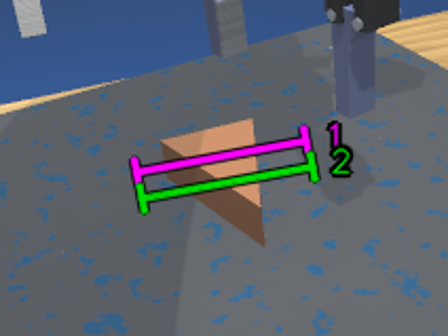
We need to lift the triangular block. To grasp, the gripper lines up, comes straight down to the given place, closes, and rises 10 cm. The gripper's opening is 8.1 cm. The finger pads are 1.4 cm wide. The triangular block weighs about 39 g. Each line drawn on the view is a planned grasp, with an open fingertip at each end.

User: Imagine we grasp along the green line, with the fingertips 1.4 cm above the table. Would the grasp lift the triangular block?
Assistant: Yes.
